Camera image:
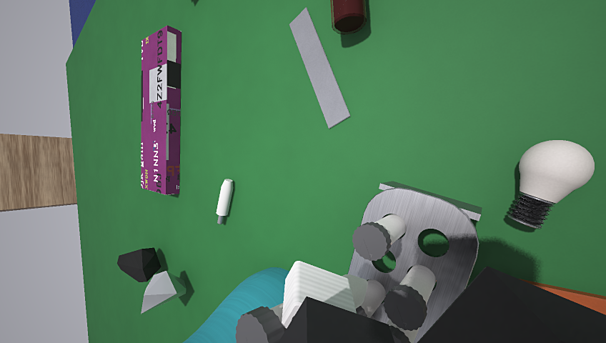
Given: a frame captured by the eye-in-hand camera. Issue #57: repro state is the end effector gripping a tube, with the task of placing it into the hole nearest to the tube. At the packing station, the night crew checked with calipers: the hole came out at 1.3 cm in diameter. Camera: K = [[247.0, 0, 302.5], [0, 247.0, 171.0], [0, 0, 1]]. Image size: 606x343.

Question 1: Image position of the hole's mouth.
(383, 260)

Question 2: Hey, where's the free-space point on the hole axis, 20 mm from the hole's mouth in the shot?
(368, 273)

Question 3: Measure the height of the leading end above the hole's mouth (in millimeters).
30 mm

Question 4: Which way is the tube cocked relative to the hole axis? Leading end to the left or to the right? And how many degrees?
Right, 6°

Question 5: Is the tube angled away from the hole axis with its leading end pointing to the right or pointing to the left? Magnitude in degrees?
Right, 6°

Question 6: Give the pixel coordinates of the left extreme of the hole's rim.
(370, 257)

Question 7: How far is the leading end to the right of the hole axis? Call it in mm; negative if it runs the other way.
3

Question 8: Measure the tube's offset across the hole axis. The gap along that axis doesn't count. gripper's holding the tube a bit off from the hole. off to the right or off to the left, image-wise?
to the right

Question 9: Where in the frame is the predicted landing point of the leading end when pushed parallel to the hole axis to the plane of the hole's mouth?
(388, 259)

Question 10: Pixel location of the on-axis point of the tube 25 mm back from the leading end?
(327, 303)

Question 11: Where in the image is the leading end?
(364, 282)

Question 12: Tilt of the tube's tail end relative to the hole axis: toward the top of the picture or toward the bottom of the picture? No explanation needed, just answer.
Up

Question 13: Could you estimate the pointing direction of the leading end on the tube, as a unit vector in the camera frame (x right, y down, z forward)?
[0.68, 0.05, 0.73]

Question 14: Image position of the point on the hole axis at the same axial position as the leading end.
(358, 282)

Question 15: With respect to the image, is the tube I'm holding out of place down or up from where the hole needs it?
up

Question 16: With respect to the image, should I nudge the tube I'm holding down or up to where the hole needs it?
down
